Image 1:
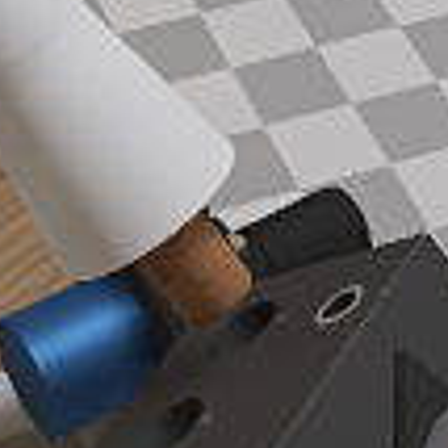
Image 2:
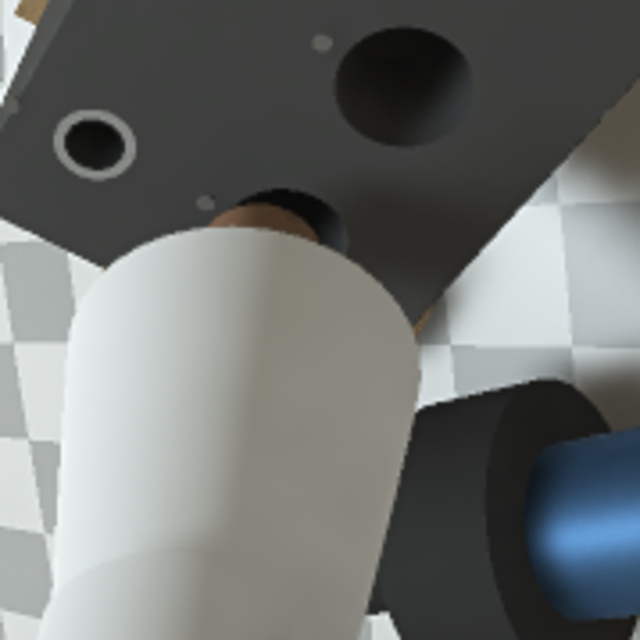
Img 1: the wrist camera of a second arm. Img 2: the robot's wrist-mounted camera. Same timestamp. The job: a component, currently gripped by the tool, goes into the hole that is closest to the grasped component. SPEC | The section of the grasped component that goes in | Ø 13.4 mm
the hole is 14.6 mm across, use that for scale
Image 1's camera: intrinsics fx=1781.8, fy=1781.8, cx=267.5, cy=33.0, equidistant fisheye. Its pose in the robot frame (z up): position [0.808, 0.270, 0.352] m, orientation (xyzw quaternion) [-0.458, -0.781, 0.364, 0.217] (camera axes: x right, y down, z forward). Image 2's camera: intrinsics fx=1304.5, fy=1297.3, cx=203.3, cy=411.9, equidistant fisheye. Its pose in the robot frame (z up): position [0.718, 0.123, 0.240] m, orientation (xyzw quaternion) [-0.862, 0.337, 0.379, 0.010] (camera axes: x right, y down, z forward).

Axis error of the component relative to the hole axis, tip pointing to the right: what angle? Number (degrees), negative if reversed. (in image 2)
1

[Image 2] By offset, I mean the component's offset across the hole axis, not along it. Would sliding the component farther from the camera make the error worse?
No

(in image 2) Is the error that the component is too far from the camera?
No

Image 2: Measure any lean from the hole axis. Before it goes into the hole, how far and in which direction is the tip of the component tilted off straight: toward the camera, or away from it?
2° away from the camera

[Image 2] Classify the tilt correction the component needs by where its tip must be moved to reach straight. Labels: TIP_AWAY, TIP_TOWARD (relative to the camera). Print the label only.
TIP_TOWARD

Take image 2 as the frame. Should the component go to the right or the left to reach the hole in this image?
The right

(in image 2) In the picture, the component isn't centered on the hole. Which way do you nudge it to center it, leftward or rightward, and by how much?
Rightward, 2.3 mm
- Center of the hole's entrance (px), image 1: (241, 330)
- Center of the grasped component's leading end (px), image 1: (220, 300)
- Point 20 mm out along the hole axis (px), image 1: (169, 240)
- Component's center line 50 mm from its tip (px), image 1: (34, 64)
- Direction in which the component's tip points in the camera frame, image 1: [0.57, 0.78, 0.26]
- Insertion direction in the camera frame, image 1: [0.59, 0.78, 0.22]
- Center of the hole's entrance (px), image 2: (283, 241)
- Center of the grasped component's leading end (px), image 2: (261, 254)
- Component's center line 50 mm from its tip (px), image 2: (204, 621)
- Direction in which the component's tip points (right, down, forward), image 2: [0.12, -0.67, 0.73]
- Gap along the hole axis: 7.9 mm
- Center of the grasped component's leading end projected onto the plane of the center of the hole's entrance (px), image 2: (265, 211)
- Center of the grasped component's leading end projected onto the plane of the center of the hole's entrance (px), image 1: (248, 336)

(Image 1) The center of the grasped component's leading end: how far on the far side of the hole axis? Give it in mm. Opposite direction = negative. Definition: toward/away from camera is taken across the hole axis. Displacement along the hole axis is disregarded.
-4.6

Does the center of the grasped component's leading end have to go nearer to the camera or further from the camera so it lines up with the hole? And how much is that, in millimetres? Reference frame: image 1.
Further, 4.6 mm
